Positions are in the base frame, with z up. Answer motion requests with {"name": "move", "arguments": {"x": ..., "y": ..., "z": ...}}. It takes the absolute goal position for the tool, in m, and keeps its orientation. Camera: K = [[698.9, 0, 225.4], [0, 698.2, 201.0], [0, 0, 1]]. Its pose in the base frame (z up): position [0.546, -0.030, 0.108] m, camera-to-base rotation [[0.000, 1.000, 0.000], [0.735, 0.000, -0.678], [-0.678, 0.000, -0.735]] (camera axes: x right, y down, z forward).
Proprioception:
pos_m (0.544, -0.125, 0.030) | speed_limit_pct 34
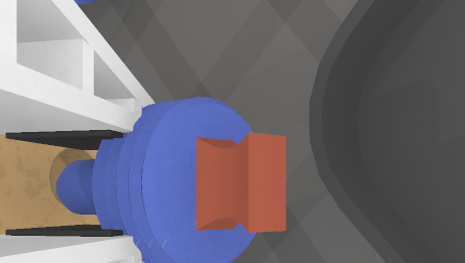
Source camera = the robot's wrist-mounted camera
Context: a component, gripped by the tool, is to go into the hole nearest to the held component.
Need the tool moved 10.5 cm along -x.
{"name": "move", "arguments": {"x": 0.439, "y": -0.125, "z": 0.030}}
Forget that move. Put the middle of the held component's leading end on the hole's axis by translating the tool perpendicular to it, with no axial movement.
{"name": "move", "arguments": {"x": 0.542, "y": -0.125, "z": 0.028}}
